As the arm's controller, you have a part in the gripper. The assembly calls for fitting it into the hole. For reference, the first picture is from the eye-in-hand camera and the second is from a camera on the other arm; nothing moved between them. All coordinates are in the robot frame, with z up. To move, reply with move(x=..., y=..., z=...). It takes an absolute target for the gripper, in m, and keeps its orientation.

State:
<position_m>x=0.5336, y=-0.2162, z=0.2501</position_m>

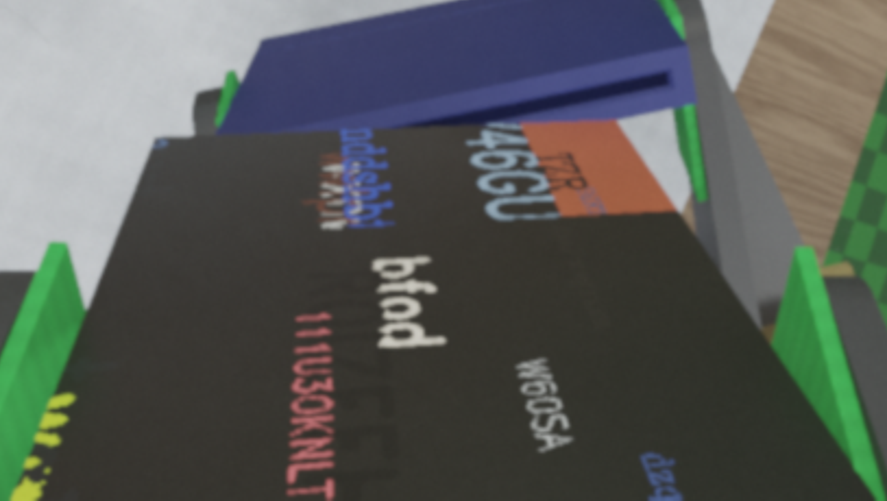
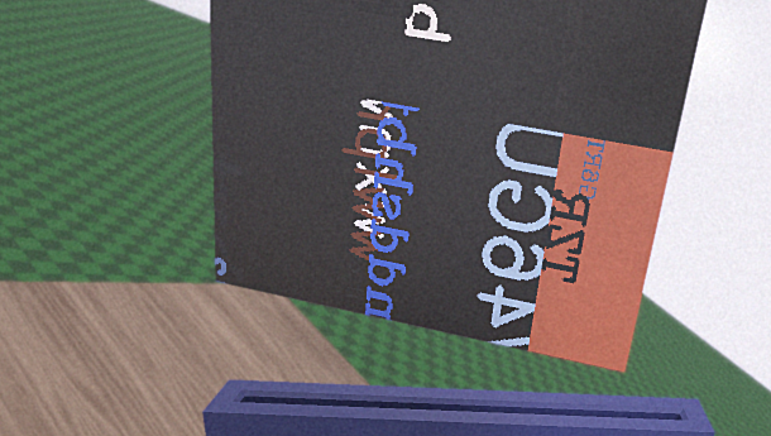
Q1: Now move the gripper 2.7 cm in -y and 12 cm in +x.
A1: move(x=0.6536, y=-0.2432, z=0.2501)
